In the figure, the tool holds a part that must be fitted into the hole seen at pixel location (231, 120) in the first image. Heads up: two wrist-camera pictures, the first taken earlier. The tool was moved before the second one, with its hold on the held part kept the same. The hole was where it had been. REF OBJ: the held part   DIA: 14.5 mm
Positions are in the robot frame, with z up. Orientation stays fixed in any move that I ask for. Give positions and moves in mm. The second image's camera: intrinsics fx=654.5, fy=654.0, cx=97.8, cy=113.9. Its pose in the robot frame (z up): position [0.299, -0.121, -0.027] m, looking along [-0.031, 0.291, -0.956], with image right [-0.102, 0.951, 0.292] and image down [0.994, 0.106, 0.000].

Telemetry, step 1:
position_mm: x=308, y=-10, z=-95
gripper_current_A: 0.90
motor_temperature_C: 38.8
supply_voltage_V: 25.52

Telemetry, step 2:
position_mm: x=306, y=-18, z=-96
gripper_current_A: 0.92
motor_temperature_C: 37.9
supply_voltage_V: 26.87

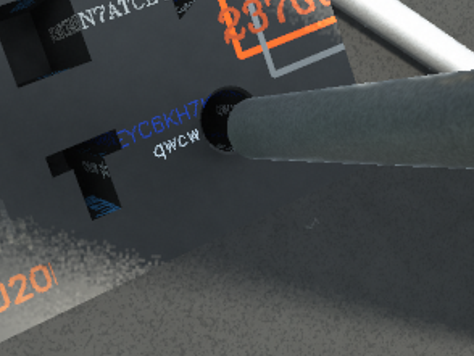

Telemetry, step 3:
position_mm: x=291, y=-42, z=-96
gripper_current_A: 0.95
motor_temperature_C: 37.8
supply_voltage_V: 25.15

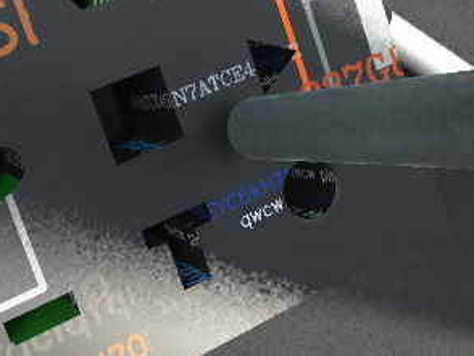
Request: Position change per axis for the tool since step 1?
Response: x=-17, y=-32, z=-1

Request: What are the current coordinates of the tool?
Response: x=291, y=-42, z=-96

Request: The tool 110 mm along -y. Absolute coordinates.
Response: x=291, y=-152, z=-96
